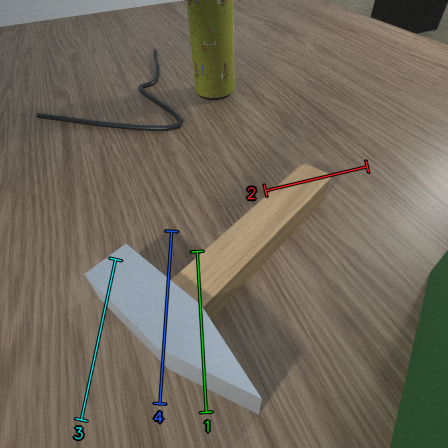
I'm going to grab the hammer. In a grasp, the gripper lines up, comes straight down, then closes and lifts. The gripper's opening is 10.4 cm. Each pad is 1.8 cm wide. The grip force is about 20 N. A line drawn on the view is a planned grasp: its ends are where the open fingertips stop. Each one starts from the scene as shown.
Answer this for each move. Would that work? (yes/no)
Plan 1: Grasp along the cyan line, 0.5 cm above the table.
no
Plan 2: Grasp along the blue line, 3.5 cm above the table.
no
